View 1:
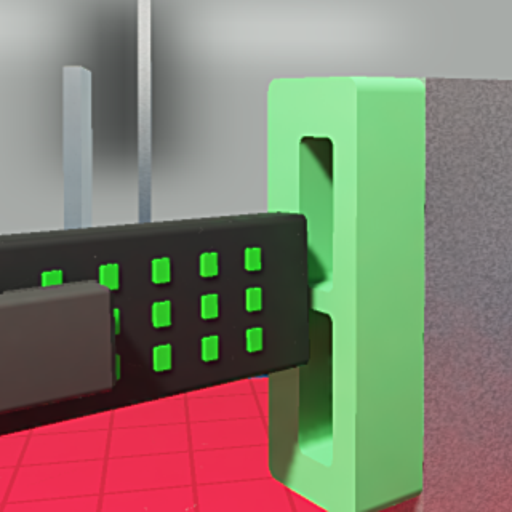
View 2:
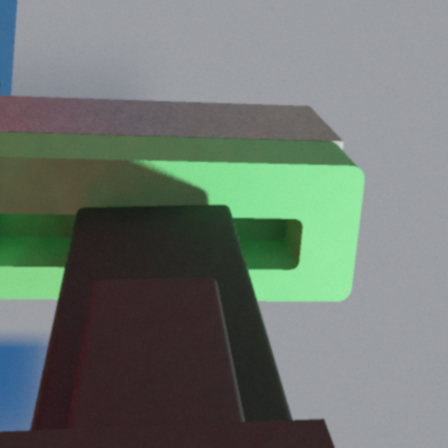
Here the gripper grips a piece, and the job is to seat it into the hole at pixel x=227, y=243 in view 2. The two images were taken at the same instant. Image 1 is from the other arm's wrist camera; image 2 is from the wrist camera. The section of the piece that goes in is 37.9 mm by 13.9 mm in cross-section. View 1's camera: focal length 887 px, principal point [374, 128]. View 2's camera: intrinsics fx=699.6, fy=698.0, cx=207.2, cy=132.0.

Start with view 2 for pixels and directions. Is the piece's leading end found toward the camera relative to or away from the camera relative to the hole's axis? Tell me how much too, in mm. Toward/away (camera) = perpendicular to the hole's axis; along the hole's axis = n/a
toward, 8.2 mm
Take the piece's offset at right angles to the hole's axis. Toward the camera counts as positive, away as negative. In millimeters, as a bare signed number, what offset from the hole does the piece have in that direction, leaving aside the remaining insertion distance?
8.2
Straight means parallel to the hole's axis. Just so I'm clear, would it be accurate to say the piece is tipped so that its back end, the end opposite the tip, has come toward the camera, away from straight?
No
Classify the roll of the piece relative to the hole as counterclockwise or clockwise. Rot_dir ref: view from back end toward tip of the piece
counterclockwise
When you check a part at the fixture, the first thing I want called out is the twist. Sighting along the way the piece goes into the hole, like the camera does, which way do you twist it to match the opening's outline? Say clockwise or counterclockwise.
clockwise
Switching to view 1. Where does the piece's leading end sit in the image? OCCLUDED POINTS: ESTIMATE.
[293, 286]
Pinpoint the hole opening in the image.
[315, 212]
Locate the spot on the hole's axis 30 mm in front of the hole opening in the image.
[210, 222]
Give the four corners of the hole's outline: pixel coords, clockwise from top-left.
[299, 135], [333, 137], [332, 293], [299, 284]
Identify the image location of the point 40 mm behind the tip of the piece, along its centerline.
[150, 309]
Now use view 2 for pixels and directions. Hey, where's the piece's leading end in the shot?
[154, 230]
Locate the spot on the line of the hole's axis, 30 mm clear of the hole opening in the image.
[243, 301]
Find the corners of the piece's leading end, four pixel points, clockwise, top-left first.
[79, 209], [227, 205], [226, 250], [81, 254]
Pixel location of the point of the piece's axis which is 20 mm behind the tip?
[155, 269]
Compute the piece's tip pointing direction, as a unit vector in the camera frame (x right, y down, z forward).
[-0.09, -0.30, 0.95]
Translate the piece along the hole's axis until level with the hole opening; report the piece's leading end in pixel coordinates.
[154, 224]
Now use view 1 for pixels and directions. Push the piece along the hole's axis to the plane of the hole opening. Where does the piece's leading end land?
[304, 284]
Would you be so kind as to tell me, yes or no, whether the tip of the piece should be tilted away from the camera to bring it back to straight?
No
